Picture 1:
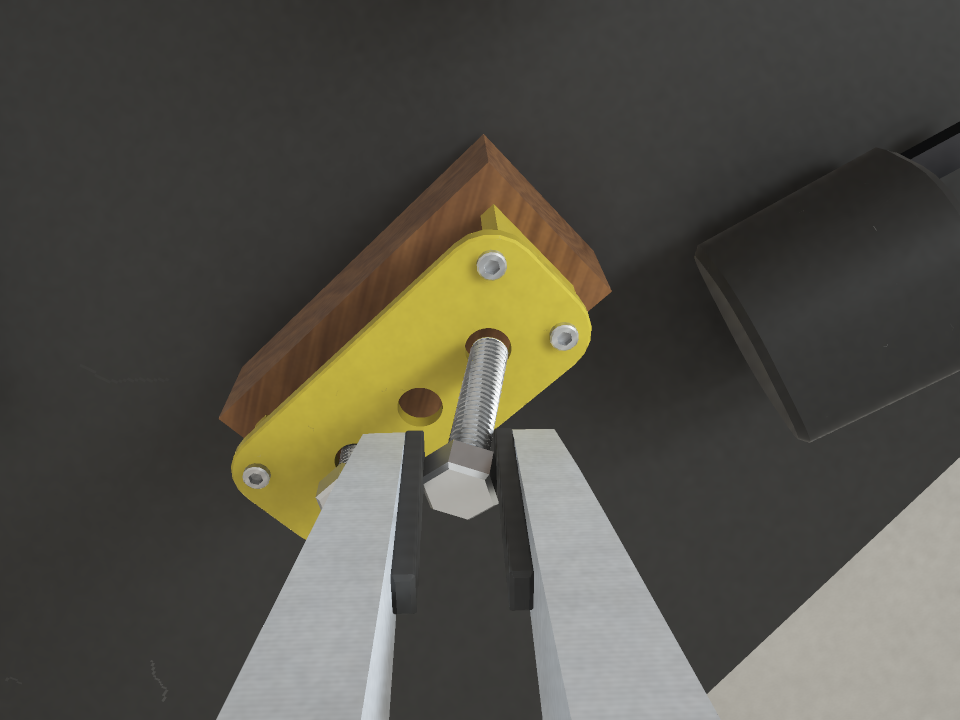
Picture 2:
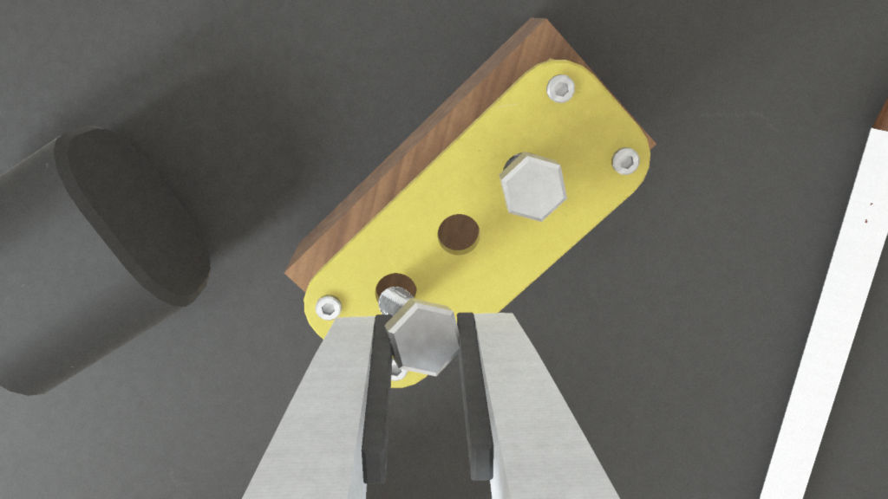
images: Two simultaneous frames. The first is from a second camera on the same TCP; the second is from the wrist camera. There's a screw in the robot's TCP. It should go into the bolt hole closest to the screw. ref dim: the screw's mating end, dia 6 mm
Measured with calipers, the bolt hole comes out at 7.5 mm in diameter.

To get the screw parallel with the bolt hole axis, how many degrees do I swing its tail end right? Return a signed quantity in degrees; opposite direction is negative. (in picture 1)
+11
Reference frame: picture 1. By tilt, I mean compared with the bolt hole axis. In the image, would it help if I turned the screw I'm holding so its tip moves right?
No
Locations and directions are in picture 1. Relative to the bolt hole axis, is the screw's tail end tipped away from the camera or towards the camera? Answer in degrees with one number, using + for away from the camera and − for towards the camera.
+10
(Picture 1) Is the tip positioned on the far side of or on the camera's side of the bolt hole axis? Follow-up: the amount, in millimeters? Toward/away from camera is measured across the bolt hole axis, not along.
0.9 mm to the camera's side
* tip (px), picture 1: (489, 351)
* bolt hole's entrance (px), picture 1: (488, 349)
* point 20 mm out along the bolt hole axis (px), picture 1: (494, 415)
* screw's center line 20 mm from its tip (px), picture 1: (470, 440)
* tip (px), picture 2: (395, 302)
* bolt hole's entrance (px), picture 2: (396, 292)
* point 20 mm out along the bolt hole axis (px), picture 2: (392, 339)
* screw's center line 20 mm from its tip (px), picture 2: (414, 325)
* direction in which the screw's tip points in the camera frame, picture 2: [-0.21, -0.10, 0.97]
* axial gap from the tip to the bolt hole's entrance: 2.5 mm
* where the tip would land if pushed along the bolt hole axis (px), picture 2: (395, 297)
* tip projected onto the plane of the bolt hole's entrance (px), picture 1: (488, 344)
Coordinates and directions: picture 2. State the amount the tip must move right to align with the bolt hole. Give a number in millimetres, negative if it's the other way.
+0.1
